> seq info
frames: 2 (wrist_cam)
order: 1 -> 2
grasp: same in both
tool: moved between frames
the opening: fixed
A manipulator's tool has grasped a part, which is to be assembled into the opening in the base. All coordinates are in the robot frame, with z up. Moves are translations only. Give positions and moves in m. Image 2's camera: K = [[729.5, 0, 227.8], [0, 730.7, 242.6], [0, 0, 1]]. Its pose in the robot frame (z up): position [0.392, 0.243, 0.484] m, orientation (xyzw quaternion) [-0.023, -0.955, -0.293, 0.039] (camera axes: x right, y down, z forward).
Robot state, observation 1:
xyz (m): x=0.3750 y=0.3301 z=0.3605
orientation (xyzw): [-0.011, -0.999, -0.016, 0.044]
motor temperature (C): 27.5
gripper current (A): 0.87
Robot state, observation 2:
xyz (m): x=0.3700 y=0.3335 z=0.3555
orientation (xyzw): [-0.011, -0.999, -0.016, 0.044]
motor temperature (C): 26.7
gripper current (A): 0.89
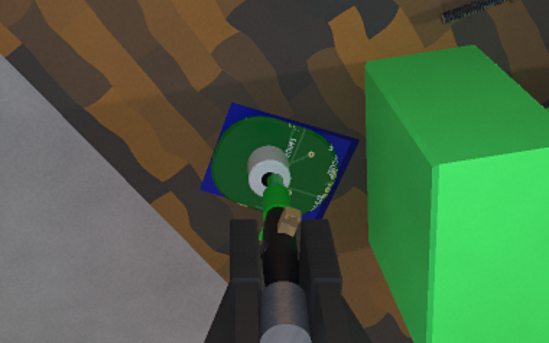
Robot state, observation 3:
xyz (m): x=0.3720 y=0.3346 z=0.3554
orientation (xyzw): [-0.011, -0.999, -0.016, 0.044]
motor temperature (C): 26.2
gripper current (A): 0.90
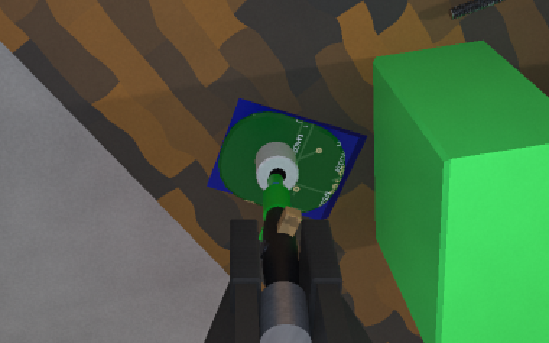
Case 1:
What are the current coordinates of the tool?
x=0.3720 y=0.3346 z=0.3554

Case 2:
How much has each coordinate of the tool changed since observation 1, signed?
x=-0.0030 y=0.0045 z=-0.0051

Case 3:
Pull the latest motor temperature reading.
26.2 C

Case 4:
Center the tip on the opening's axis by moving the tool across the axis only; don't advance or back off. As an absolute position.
x=0.3714 y=0.3336 z=0.3554
